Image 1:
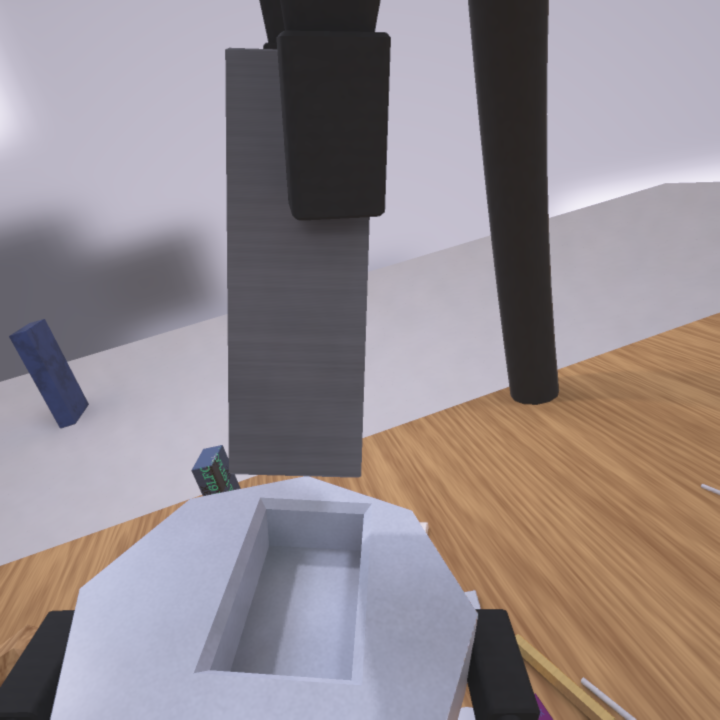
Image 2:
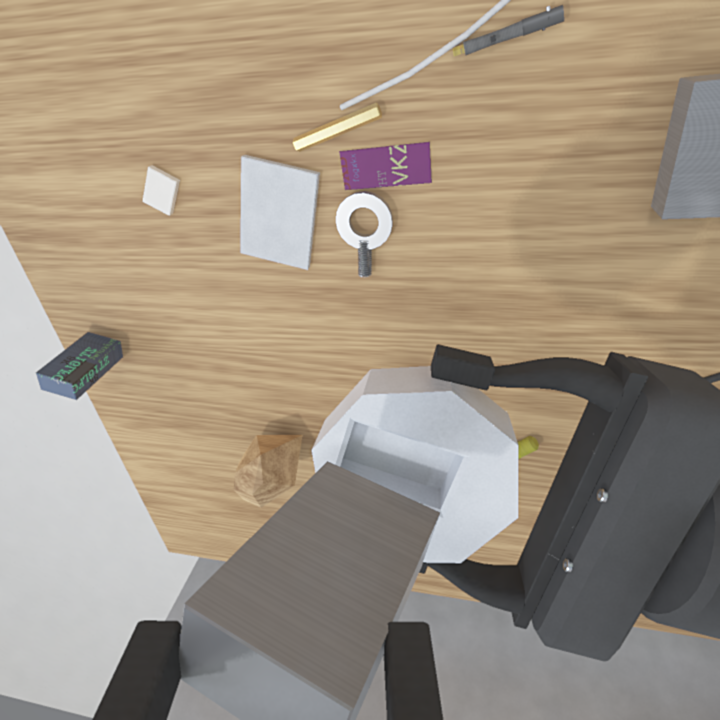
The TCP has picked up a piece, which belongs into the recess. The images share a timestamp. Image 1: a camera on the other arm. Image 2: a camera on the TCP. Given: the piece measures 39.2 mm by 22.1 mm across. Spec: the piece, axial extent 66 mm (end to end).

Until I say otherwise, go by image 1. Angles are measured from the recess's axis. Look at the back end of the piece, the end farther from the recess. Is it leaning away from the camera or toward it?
Away

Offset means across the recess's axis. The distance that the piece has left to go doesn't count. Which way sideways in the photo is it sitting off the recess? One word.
right

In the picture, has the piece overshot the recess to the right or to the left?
It has overshot to the right.

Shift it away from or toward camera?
Toward

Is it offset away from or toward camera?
Away

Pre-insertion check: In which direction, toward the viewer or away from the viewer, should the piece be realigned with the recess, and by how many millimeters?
Toward the viewer, 6 mm

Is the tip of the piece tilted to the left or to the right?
The tip is tilted to the left.

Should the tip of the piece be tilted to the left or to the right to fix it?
The tip should be tilted to the right.
